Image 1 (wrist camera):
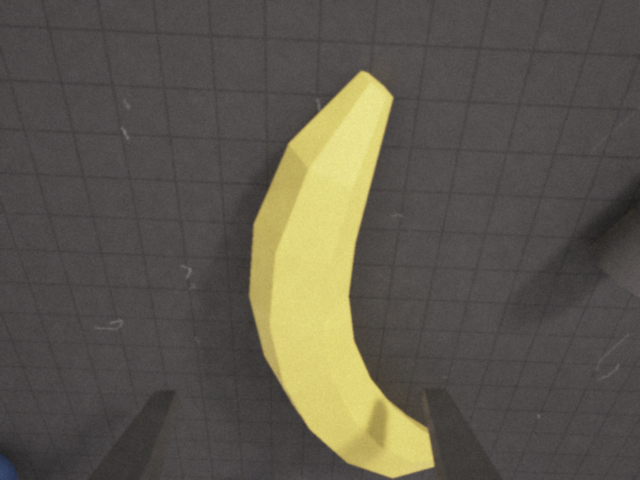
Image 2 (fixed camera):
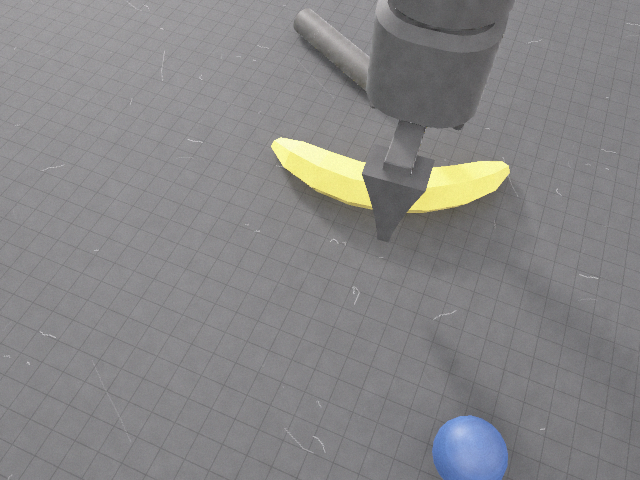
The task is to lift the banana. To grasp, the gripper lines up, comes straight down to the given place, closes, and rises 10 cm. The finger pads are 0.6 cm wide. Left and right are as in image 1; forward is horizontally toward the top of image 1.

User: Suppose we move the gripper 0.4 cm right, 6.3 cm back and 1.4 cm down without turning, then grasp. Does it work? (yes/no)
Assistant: no
